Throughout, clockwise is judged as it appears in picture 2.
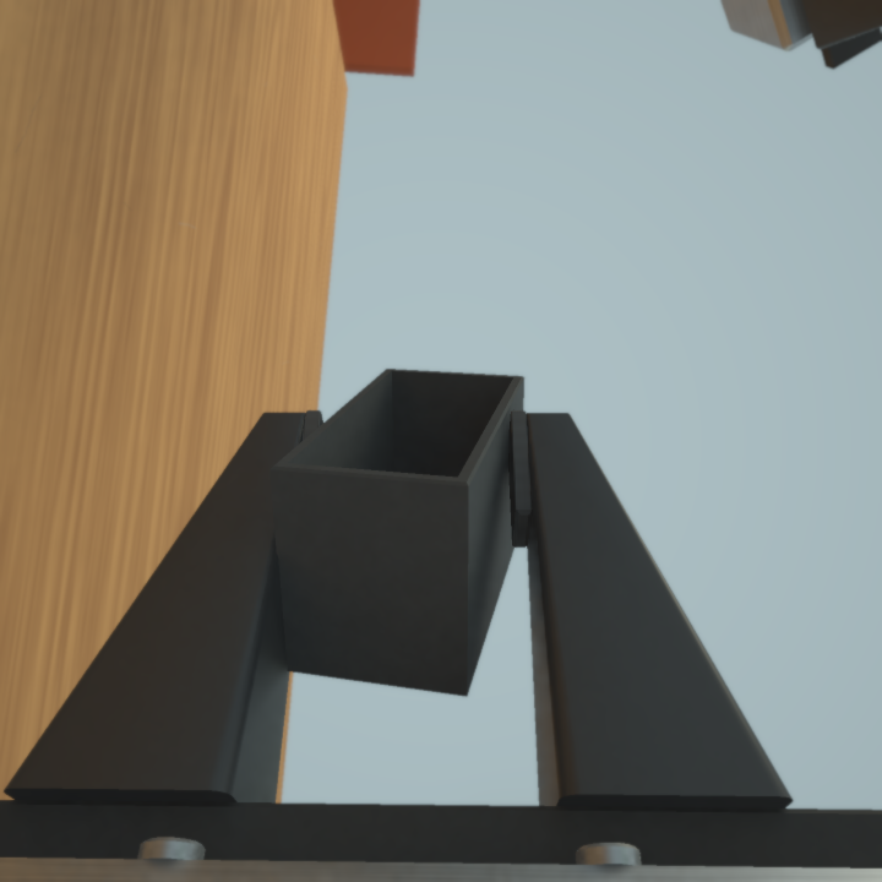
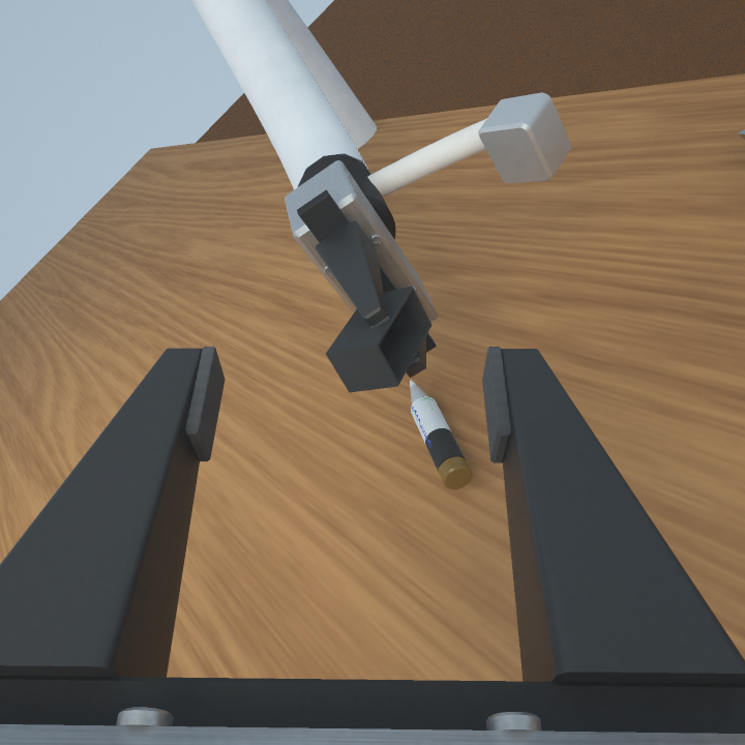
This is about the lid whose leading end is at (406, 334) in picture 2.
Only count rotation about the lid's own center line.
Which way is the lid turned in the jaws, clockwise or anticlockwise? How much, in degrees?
clockwise, 11.9°
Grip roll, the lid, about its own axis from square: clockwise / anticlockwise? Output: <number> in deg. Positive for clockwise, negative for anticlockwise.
11.9
